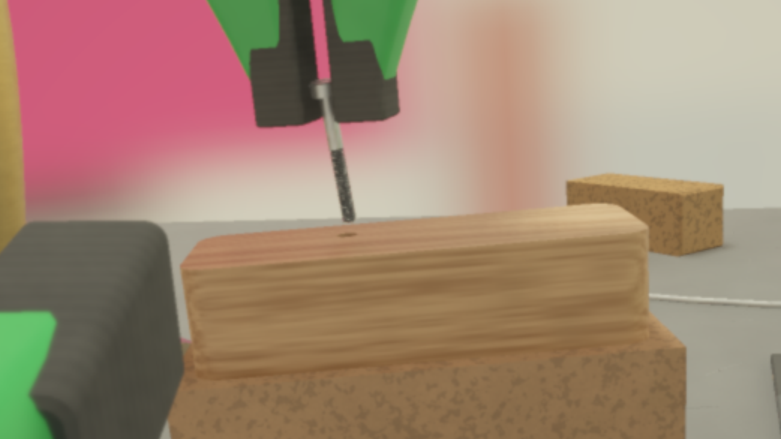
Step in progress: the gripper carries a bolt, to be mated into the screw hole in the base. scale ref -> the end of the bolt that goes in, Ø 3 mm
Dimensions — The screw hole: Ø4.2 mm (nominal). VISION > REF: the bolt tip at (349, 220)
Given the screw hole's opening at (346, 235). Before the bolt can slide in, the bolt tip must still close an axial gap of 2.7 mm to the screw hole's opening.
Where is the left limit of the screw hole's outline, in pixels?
(336, 235)
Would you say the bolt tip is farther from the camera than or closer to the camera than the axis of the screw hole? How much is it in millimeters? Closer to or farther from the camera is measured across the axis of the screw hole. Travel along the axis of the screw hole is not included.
0.0 mm
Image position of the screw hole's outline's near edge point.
(346, 236)
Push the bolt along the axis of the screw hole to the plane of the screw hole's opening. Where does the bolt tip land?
(351, 234)
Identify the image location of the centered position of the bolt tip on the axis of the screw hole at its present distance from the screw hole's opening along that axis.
(345, 221)
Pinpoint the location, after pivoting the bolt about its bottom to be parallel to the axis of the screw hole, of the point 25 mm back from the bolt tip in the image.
(337, 91)
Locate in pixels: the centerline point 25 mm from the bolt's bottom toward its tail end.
(326, 94)
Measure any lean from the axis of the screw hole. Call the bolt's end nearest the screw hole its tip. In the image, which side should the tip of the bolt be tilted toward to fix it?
Left
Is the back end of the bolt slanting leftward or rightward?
It slants leftward.
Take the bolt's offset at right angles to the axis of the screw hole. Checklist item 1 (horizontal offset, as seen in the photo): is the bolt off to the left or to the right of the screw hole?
Right
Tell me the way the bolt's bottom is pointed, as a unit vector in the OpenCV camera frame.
[0.15, 0.89, 0.43]
